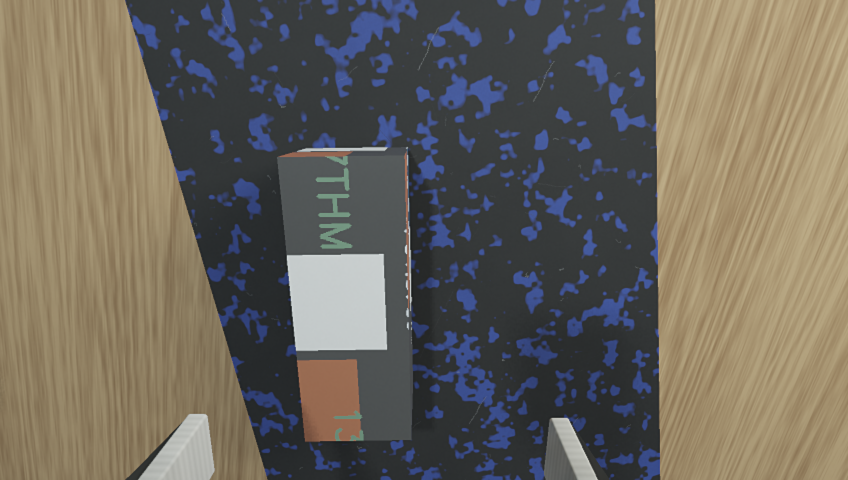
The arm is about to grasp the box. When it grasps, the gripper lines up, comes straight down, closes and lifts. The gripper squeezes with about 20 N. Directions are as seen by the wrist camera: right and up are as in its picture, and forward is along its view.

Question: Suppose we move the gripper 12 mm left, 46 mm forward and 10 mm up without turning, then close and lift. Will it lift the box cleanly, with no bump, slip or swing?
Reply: No.

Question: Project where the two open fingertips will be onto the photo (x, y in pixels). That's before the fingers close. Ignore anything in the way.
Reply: [237, 359] and [480, 361]
